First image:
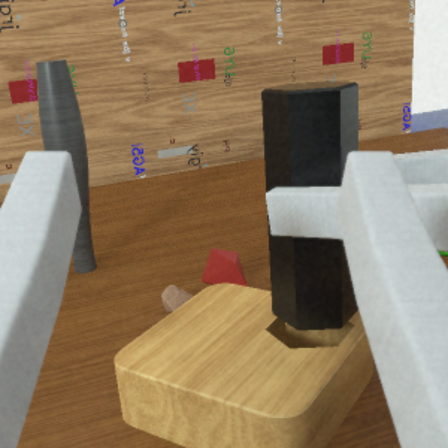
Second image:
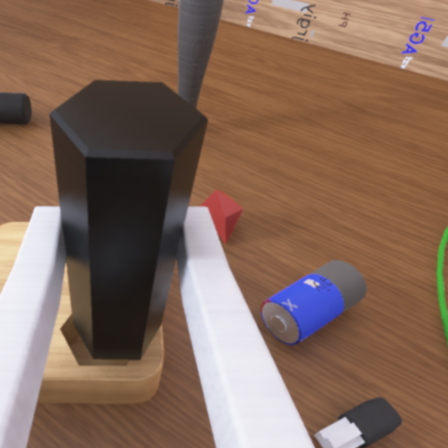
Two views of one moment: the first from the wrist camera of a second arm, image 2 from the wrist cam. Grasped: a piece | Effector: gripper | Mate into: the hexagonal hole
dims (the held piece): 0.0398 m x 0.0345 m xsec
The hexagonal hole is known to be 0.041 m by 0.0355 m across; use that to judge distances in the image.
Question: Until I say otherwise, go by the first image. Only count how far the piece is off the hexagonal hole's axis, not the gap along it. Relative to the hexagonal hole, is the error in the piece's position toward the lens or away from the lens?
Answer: Away from the lens

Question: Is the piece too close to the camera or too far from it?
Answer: Too far

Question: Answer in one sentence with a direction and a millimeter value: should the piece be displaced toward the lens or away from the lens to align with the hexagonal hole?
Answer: It should be displaced 5.4 mm toward the lens.

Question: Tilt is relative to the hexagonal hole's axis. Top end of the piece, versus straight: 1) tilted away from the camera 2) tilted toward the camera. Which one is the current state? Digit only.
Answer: 1

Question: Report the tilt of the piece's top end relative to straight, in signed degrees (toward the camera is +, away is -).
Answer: -2°

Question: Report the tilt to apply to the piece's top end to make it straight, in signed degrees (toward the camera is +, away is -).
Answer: +2°

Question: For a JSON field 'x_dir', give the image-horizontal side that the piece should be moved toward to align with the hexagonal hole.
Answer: left

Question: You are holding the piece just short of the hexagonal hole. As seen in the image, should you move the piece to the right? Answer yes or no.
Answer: No
